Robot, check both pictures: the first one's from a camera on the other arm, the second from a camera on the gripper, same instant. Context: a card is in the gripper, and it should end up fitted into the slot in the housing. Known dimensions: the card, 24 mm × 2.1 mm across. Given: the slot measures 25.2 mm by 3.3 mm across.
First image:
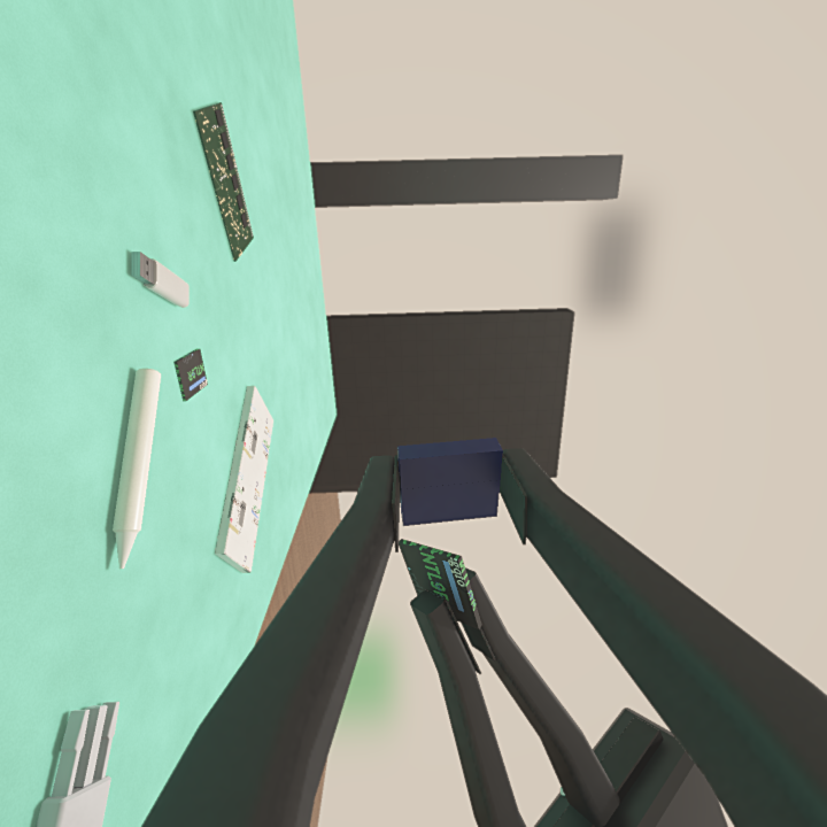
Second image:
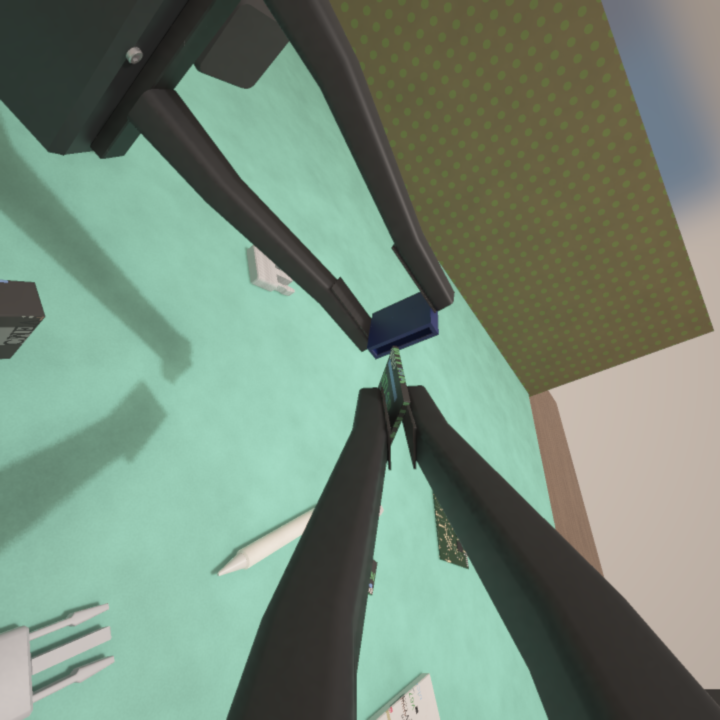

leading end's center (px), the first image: x=428, y=548
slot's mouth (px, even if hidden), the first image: x=448, y=513
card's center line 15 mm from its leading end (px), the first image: x=439, y=581
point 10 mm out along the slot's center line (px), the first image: x=448, y=537
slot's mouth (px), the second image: x=401, y=342
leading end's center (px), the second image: x=385, y=372
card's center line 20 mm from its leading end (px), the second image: x=390, y=406
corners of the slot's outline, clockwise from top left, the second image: x=372, y=350, x=428, y=327, x=432, y=333, x=377, y=355
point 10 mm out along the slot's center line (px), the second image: x=400, y=359
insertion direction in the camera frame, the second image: [0.11, -0.70, 0.71]
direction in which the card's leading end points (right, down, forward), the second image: [-0.04, -0.55, 0.83]
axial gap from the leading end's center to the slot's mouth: 1.4 cm
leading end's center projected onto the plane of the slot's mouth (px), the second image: x=388, y=348
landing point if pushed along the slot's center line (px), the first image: x=427, y=515
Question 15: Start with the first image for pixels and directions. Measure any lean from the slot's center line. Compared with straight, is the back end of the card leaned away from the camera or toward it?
Toward the camera
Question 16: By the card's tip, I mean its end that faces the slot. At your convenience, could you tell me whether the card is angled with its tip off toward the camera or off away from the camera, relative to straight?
Away
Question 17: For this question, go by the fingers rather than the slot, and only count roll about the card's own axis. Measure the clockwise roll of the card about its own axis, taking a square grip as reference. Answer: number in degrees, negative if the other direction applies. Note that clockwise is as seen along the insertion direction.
+18
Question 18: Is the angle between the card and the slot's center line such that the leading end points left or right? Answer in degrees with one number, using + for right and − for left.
-14
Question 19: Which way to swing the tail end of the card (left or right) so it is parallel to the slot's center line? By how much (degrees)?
14° left
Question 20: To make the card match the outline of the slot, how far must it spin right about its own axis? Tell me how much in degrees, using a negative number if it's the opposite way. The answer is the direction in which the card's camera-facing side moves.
+41
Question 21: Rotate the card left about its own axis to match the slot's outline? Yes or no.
no
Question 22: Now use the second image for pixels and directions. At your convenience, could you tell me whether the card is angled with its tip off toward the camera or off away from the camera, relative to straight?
Away
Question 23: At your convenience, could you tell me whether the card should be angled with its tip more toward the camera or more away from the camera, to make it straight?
Toward
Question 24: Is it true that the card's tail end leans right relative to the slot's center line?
yes
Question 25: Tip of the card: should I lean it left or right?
Right.
